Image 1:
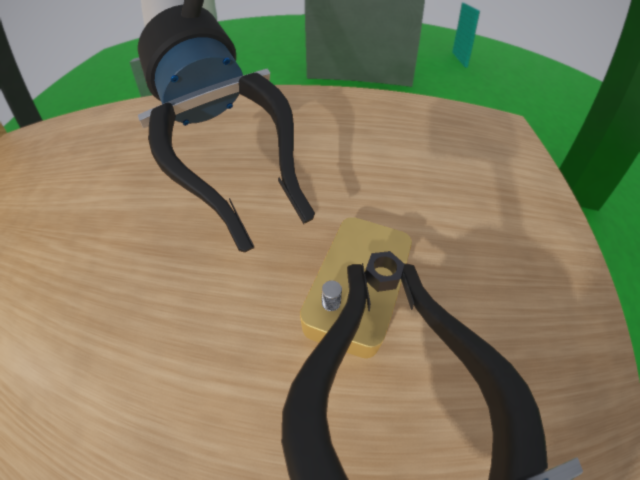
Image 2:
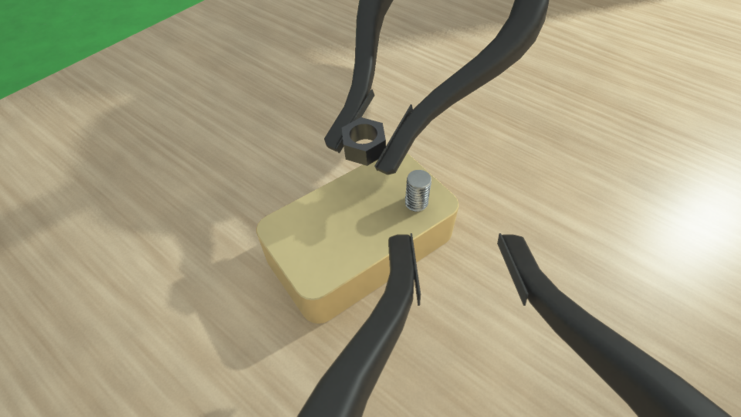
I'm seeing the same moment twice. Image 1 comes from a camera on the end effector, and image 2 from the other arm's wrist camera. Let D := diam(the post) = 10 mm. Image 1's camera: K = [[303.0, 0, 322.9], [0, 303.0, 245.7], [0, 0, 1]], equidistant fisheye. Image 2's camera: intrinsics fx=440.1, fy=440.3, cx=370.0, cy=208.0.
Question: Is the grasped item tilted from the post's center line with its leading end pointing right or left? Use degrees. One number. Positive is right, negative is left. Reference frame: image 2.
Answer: +2.6

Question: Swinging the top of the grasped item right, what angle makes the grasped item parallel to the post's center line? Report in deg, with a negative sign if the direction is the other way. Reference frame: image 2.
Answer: +2.6

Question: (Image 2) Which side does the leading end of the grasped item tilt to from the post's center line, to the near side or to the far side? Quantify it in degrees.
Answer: 2.3° to the far side

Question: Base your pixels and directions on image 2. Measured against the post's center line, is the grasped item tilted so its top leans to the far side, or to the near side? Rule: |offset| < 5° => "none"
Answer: none

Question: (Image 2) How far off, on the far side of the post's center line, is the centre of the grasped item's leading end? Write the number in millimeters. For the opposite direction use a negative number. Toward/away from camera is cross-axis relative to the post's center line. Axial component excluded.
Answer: +8.7
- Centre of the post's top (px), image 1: [331, 288]
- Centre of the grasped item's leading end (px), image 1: [382, 276]
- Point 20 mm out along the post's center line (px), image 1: [332, 266]
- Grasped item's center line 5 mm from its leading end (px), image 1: [384, 270]
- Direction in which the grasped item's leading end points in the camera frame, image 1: [-0.02, 0.64, 0.77]
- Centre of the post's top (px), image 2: [419, 178]
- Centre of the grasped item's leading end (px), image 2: [364, 149]
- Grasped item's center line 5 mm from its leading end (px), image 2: [363, 140]
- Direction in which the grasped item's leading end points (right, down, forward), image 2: [0.05, 0.59, 0.81]
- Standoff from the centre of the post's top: 6.1 mm
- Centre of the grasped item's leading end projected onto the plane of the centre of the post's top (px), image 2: [365, 159]
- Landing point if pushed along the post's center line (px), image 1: [380, 283]
